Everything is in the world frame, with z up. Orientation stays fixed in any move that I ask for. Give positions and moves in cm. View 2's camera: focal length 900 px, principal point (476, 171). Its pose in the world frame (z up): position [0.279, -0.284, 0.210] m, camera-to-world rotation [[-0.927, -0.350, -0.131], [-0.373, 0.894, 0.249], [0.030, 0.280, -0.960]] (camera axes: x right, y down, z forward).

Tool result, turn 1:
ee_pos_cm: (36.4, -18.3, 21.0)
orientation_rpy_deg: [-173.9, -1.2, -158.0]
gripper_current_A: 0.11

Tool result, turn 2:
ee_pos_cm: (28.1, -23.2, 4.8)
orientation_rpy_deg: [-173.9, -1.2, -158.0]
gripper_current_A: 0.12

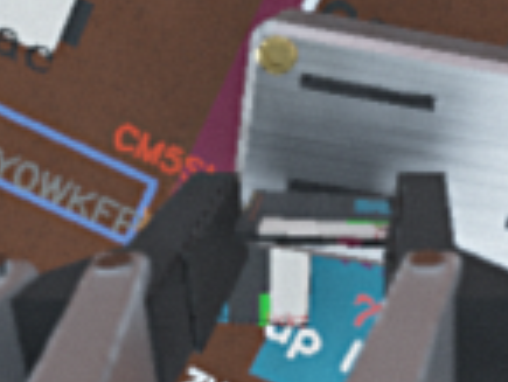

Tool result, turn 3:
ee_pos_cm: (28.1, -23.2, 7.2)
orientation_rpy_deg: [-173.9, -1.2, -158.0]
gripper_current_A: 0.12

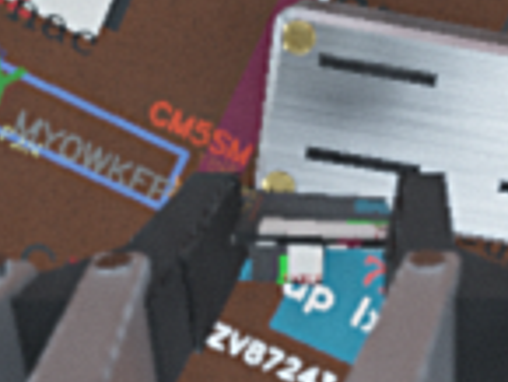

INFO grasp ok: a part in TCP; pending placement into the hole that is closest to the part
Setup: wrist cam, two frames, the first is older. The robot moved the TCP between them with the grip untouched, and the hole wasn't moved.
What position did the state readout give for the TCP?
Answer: (28.1, -23.2, 7.2)
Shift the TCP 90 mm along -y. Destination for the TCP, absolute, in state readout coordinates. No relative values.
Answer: (28.1, -32.2, 7.2)
